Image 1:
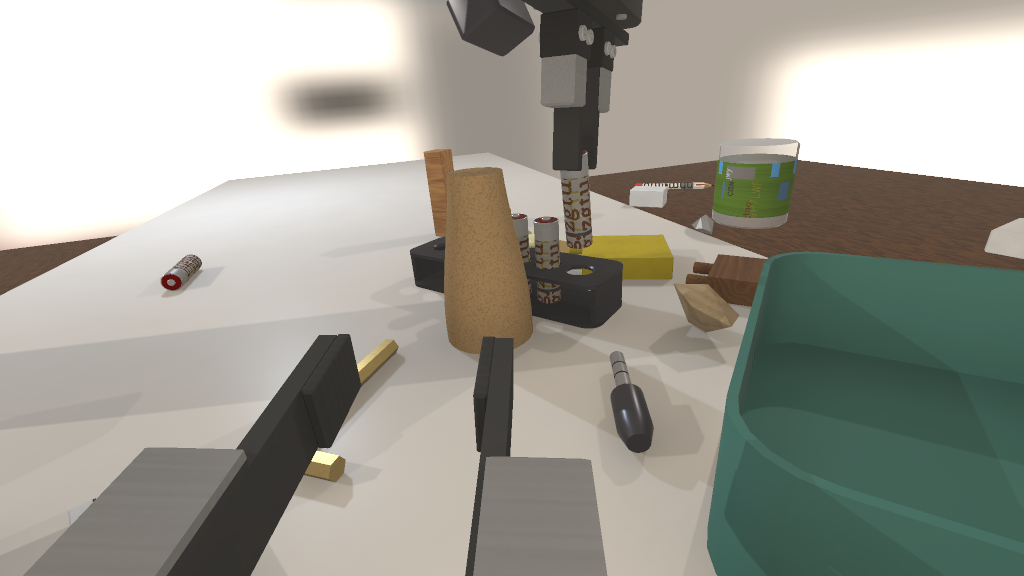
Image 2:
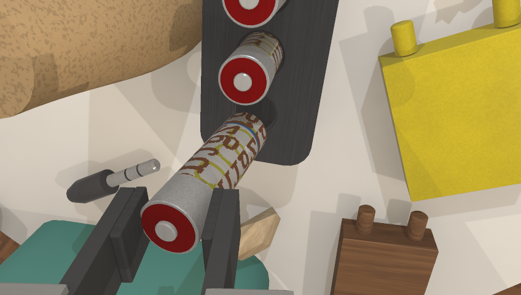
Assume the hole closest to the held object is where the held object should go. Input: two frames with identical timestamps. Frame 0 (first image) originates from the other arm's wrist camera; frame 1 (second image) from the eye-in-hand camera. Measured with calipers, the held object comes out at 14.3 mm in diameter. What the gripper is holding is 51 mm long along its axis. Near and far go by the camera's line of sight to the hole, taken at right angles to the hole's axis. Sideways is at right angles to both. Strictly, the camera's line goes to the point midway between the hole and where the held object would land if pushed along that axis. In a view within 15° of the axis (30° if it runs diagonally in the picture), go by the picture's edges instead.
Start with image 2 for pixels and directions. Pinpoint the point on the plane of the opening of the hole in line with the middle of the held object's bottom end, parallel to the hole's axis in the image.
(254, 113)
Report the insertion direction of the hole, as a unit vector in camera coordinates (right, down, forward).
[0.17, -0.47, 0.87]
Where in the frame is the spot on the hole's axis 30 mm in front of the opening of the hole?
(235, 153)
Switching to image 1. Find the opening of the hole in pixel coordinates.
(579, 269)
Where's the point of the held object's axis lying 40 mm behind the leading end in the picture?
(574, 172)
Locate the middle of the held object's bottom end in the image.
(579, 243)
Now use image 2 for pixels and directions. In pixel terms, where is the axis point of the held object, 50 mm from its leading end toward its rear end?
(167, 229)
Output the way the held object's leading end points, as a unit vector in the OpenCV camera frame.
[0.30, -0.45, 0.84]
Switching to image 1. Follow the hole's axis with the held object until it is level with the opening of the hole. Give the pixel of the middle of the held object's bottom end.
(579, 269)
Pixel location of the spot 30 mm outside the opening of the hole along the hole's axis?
(579, 218)
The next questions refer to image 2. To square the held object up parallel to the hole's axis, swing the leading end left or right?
left
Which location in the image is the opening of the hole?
(254, 113)
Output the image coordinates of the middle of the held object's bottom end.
(245, 132)
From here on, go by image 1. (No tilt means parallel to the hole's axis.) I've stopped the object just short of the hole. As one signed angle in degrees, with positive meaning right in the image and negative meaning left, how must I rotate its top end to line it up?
3.2°
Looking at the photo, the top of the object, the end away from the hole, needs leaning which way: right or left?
right
